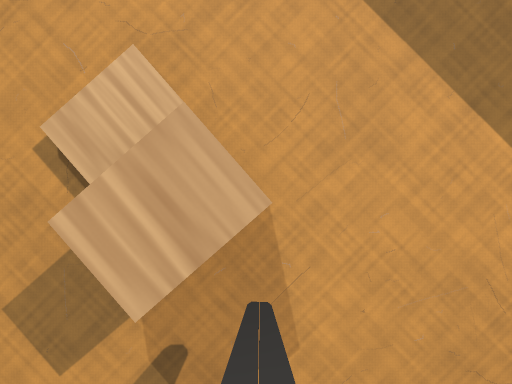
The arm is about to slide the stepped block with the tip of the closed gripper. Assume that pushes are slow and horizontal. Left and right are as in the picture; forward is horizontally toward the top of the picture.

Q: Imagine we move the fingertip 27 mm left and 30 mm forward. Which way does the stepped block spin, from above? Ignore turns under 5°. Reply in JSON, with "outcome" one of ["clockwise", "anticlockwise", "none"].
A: {"outcome": "none"}

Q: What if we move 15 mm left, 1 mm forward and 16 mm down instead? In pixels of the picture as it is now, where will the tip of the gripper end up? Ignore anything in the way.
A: (221, 289)

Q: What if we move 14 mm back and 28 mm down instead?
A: (259, 318)
